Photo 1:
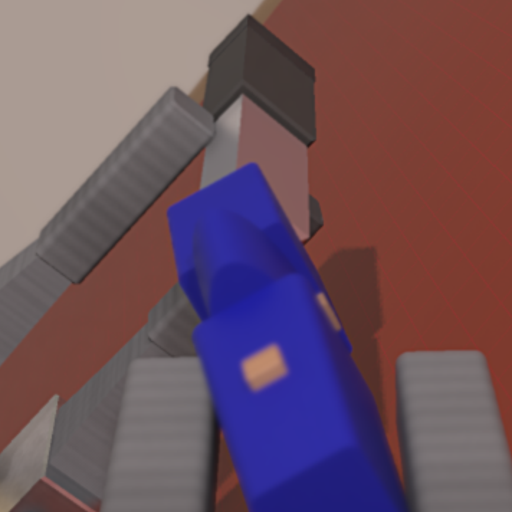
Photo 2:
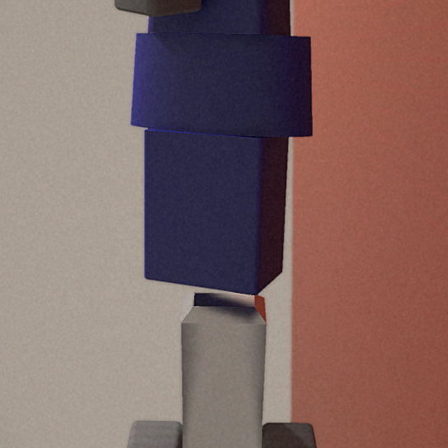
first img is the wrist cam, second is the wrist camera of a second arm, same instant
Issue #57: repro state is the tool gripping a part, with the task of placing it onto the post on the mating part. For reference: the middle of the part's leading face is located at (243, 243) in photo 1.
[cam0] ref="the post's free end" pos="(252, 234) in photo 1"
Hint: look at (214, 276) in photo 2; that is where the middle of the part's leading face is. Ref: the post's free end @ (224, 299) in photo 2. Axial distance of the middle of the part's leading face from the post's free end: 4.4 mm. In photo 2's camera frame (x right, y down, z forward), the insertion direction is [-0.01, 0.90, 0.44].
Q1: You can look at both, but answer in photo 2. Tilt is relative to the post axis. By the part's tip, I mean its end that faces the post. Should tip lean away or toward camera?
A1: away

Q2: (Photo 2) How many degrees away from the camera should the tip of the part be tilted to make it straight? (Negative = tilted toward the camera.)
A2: 12°

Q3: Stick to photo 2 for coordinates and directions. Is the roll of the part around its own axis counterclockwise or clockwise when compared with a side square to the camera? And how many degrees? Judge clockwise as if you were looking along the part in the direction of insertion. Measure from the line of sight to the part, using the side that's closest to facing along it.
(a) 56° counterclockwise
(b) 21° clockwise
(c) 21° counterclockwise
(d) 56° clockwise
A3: b

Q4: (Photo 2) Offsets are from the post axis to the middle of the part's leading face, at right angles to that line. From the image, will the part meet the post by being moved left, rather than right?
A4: No

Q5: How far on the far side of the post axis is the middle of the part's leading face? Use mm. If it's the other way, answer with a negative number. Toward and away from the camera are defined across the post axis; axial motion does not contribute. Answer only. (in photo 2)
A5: 0.1

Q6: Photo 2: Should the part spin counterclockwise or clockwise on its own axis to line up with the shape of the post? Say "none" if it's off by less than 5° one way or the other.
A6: counterclockwise

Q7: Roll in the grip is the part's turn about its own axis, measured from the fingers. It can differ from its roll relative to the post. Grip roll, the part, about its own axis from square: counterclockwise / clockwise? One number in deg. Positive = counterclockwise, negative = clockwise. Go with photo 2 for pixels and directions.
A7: 26
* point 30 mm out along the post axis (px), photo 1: (245, 359)
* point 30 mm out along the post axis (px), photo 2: (226, 127)
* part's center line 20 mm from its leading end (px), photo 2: (217, 155)
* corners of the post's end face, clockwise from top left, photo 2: (194, 292), (254, 293), (254, 307), (193, 306)
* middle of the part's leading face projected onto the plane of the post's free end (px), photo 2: (214, 299)
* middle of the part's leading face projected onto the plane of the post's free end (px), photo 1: (244, 227)

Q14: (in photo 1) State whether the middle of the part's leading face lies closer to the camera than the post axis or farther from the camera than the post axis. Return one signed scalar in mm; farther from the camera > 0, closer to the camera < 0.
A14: -1.1

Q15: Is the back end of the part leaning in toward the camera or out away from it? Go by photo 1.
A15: toward

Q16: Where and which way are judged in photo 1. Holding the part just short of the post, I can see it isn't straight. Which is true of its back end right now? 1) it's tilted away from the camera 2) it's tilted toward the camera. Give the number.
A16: 2
